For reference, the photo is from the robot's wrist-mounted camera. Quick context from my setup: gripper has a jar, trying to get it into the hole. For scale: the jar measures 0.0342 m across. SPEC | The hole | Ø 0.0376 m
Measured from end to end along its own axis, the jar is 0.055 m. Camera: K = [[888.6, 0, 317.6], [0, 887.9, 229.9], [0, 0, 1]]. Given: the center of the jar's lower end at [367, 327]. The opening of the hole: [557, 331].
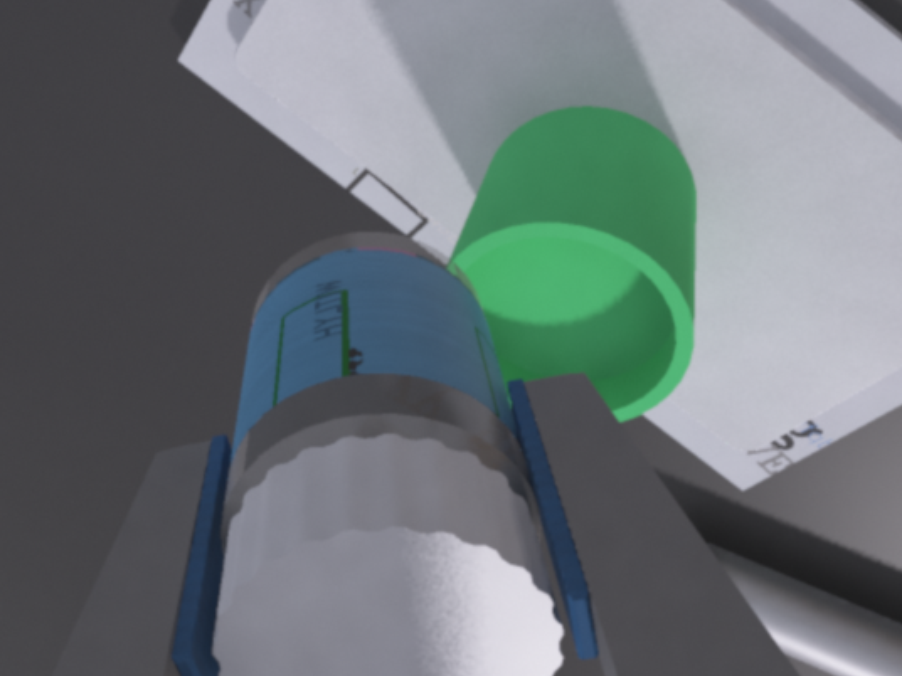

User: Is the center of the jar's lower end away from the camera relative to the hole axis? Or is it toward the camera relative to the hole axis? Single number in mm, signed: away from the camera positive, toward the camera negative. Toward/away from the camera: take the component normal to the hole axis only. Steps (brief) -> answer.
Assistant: Leading end at [367, 327], hole at [557, 331]
Gap along the axis ≈ 25.2 mm
Pushed straight in, it lands at [411, 239]
Its miss has a component of 38.3 px toward the camera
Scale that way ≈ 4.72 px/mm
Offset = 38.3 / 4.72 = 8.1 mm
Answer: -8.1

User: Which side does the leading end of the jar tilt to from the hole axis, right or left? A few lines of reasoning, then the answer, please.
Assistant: Leading end at [367, 327]
50 mm back along its center line: [384, 607]
If it were straight, that would be at [223, 614]
The difference has a component of 151.2 px right
At about 9.95 px/mm, that's 151.2 / 9.95 = 15.2 mm
Its back end leans asin(15.2 / 50) = 18° that way, so its leading end points left
Answer: Left

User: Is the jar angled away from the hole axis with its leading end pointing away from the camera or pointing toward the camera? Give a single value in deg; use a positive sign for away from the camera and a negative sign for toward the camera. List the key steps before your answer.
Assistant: If it were straight, the jar would be seen about 42° from end-on
It's seen about 33° from end-on
Its back end leans 42 - 33 = 9° toward the camera, so its leading end points away from the camera
Answer: +9

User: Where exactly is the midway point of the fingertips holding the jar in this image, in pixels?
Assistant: [371, 433]

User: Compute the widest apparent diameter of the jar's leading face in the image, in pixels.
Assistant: 203 px

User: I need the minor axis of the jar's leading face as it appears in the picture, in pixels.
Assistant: 170 px

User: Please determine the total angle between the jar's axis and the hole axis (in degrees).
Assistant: 20°
